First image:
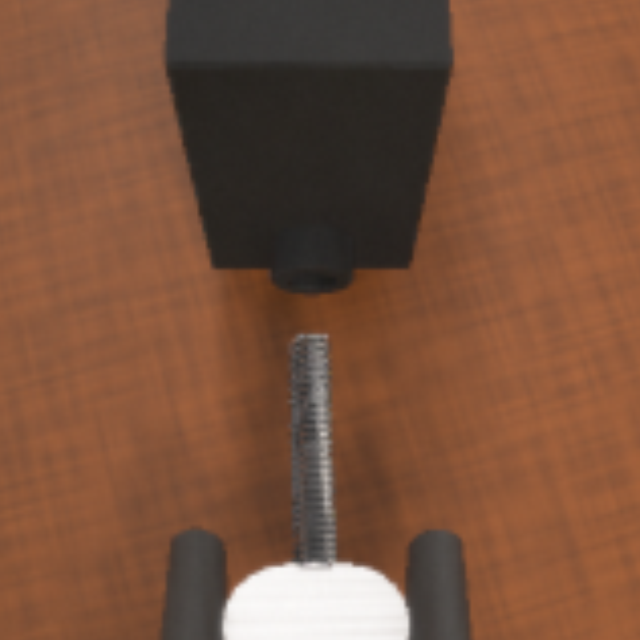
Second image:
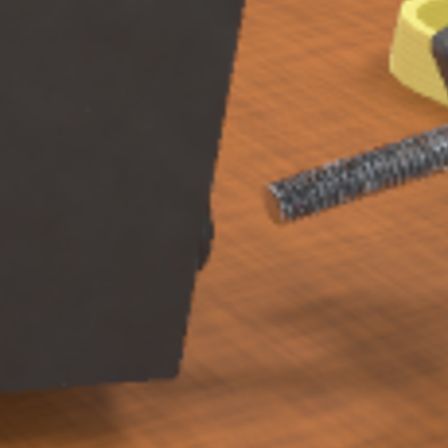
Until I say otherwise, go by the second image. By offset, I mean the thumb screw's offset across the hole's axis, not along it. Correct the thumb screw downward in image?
Yes

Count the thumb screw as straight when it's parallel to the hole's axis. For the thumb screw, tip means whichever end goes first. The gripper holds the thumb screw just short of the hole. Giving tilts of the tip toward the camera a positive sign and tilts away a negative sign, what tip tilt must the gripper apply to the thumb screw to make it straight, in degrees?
+7°

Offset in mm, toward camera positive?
1.4 mm

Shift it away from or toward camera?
Away

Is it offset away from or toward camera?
Toward

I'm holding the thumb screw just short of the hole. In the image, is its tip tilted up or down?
Down

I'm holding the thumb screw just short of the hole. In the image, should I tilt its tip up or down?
Up

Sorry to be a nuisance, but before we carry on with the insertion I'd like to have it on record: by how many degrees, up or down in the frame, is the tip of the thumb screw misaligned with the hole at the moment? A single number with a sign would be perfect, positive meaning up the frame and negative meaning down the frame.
-15°
